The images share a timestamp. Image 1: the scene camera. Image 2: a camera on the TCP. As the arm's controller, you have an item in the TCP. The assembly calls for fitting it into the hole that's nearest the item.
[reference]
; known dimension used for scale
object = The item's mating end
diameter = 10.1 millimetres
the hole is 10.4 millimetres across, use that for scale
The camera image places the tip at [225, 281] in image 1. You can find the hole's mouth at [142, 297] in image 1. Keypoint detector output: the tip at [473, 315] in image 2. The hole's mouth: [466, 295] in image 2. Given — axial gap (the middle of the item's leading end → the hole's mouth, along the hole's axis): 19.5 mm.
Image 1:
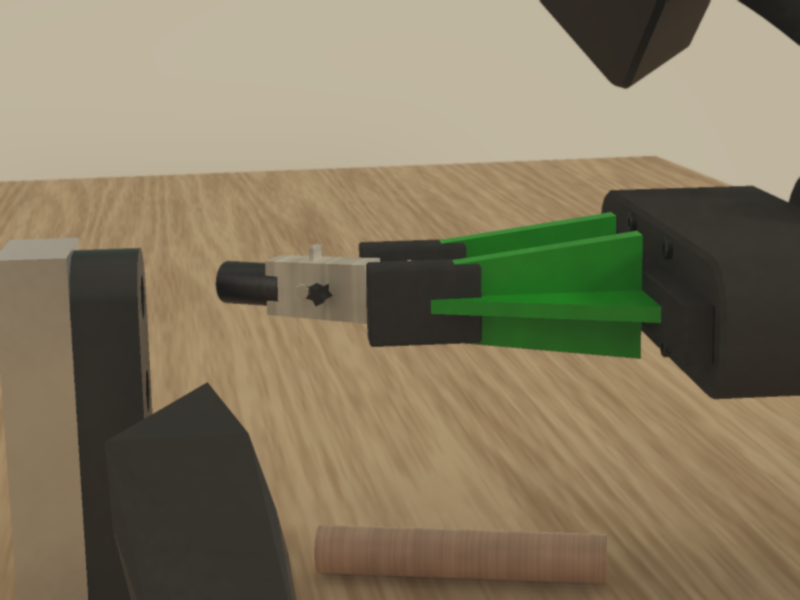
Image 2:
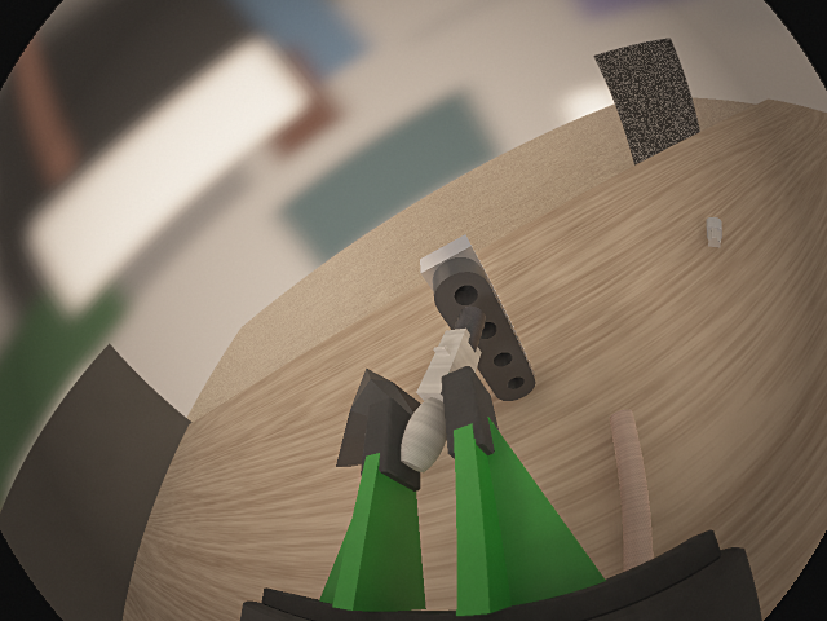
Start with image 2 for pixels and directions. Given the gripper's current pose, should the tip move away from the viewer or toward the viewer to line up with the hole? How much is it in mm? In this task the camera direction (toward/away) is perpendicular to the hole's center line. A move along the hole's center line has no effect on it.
3.0 mm away
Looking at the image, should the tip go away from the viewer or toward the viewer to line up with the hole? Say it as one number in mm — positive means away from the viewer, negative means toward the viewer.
3.0
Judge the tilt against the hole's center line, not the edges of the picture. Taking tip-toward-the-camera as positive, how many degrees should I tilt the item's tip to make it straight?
-6 degrees
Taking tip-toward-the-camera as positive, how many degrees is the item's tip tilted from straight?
6 degrees
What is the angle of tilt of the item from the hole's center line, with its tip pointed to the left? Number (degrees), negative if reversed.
-26
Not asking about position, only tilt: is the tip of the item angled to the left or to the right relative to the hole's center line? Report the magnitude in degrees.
26° right
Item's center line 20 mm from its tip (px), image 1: [301, 286]
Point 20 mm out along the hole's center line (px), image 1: [227, 294]
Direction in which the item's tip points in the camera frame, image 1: [-0.93, -0.06, 0.37]
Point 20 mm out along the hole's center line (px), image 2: [474, 322]
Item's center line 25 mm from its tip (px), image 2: [452, 370]
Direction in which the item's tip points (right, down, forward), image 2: [0.39, -0.69, 0.61]
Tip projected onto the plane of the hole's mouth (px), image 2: [465, 289]
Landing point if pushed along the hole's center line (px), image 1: [142, 284]
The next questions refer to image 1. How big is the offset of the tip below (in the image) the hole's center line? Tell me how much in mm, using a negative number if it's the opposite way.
-3.0
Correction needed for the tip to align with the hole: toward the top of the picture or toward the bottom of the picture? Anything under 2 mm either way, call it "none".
Down
